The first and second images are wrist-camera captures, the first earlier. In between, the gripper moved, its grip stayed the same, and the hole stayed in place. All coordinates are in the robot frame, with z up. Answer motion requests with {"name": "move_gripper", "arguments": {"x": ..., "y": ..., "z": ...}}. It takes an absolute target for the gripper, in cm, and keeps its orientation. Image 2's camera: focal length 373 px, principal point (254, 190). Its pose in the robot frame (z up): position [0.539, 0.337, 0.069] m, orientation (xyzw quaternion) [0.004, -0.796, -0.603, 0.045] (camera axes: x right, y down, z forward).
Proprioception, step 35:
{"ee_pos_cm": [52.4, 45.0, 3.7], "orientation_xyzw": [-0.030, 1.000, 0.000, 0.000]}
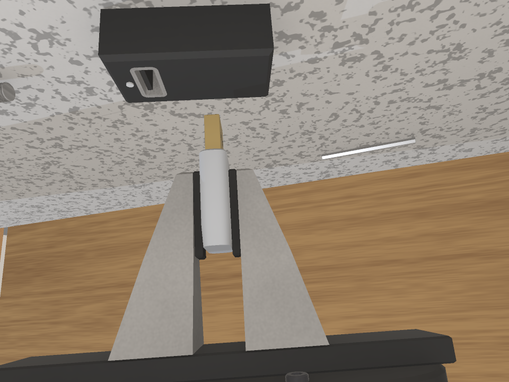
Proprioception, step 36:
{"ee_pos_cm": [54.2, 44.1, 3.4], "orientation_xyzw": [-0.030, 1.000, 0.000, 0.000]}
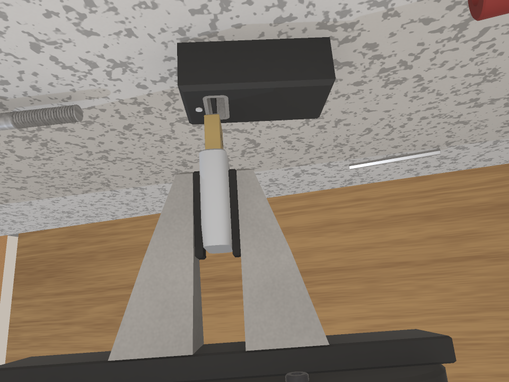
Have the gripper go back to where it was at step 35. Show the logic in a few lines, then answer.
Now at [54.2, 44.1, 3.4]
Move by [-1.8, 0.9, 0.3]
x: 54.2 - 1.8 = 52.4
y: 44.1 + 0.9 = 45.0
z: 3.4 + 0.3 = 3.7
=> {"name": "move_gripper", "arguments": {"x": 52.4, "y": 45.0, "z": 3.7}}
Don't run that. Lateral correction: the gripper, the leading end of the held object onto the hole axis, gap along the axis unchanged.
{"name": "move_gripper", "arguments": {"x": 54.1, "y": 43.7, "z": 3.4}}
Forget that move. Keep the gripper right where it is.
{"name": "move_gripper", "arguments": {"x": 54.2, "y": 44.1, "z": 3.4}}
